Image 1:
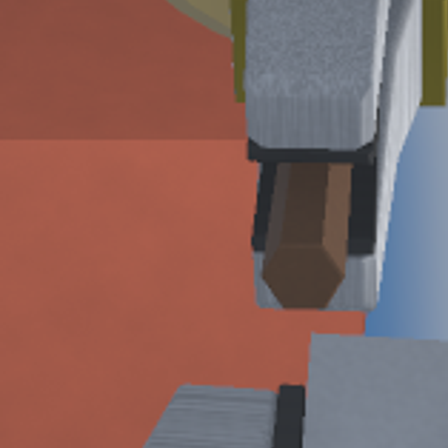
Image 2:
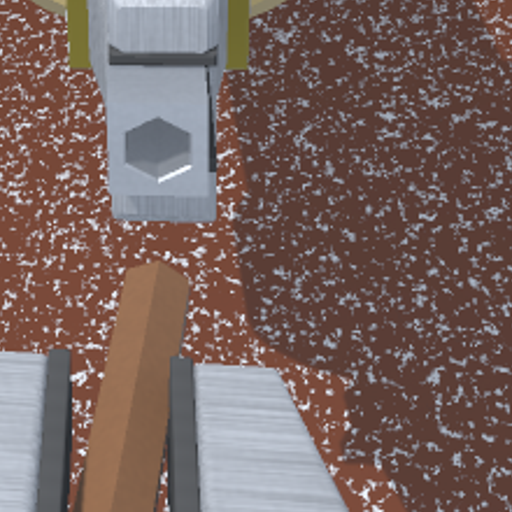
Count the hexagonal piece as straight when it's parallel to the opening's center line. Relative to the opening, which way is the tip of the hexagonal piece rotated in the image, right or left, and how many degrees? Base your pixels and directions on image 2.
Right, 9 degrees

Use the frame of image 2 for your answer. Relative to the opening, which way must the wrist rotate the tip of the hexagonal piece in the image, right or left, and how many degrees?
Left, 9 degrees

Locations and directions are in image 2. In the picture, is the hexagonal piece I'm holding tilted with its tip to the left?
No

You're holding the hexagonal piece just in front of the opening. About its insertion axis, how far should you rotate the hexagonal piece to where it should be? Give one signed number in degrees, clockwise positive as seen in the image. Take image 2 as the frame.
-3°

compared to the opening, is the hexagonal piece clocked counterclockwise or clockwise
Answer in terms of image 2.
clockwise

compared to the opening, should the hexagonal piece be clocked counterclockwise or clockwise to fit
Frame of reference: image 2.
counterclockwise

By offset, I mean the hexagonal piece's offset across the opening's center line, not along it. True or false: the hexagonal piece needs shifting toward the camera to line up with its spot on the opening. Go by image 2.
True

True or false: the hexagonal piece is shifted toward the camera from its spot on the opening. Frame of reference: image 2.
False

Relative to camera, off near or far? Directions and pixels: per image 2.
Far
